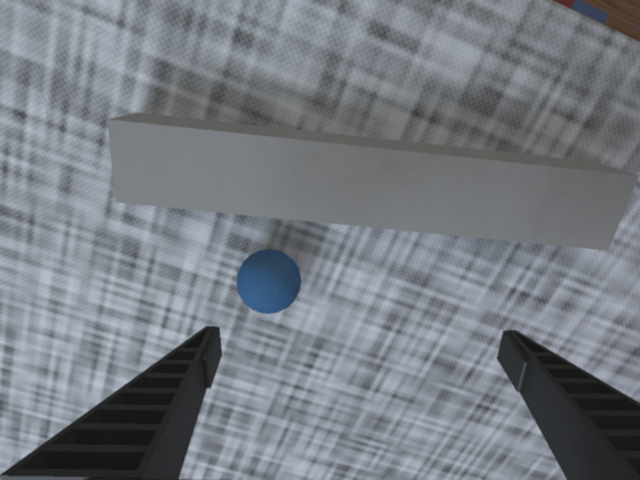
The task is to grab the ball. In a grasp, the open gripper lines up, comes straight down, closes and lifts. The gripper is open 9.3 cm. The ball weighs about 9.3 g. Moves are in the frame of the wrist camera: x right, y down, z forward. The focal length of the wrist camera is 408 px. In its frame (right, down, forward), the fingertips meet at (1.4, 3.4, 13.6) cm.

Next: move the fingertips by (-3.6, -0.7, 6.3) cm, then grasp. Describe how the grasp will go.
It's held firmly, and lifts cleanly.

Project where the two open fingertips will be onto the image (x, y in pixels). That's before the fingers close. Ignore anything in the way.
(178, 295) and (369, 297)

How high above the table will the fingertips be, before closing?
1.7 cm

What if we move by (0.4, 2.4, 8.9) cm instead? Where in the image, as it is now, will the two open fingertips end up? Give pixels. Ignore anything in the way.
(267, 344) and (435, 346)
